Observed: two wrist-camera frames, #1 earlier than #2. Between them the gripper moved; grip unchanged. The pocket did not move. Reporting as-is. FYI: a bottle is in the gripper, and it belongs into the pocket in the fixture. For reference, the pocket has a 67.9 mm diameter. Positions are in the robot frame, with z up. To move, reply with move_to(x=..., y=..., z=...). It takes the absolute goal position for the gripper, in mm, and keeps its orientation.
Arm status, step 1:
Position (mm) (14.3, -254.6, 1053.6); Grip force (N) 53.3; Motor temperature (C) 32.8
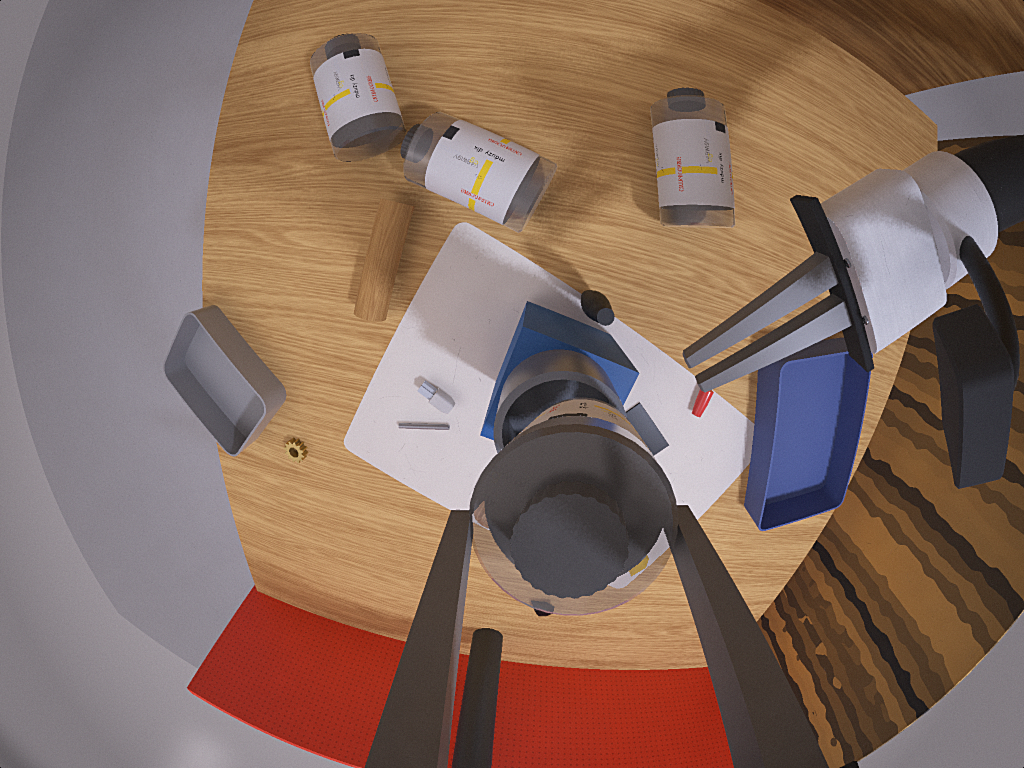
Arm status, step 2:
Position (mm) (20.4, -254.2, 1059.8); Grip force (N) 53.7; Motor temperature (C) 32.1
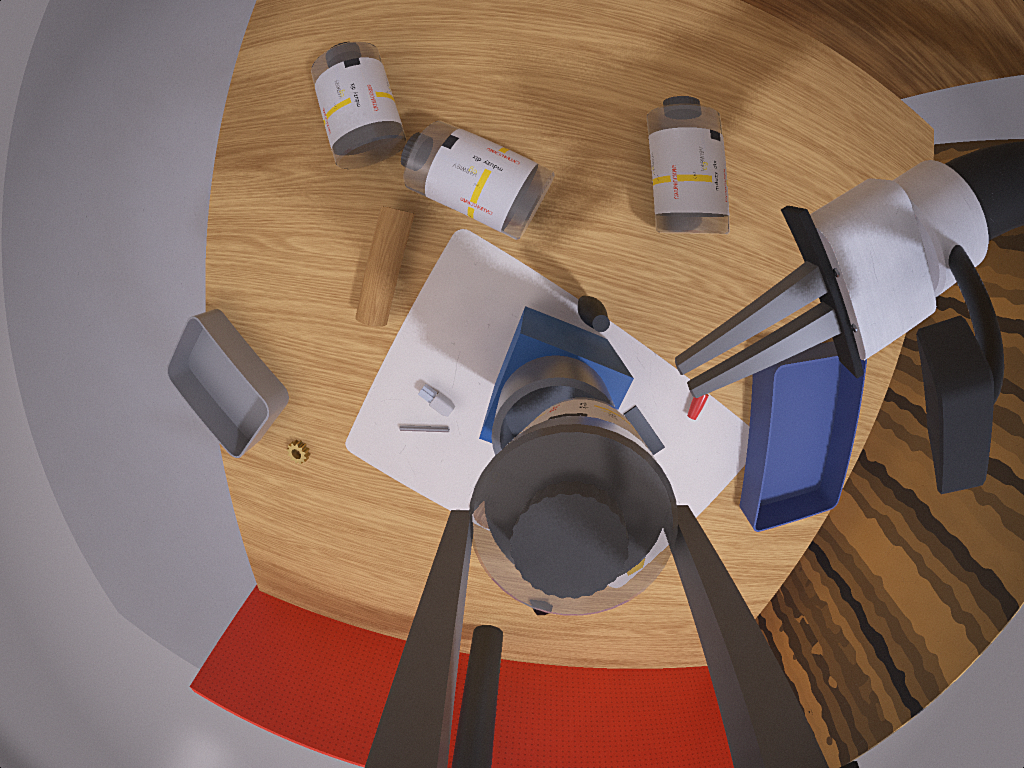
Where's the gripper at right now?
(20.4, -254.2, 1059.8)
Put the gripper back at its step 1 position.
move_to(x=14.3, y=-254.6, z=1053.6)
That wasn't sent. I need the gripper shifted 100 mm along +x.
move_to(x=120.4, y=-254.2, z=1059.8)
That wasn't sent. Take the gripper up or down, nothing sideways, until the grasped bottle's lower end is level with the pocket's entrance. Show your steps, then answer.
Now at (20.4, -254.2, 1059.8)
Move by (0.0, 0.0, -17.4)
x: 20.4 + 0.0 = 20.4
y: -254.2 + 0.0 = -254.2
z: 1059.8 - 17.4 = 1042.4
Answer: move_to(x=20.4, y=-254.2, z=1042.4)
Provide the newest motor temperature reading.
32.1 C
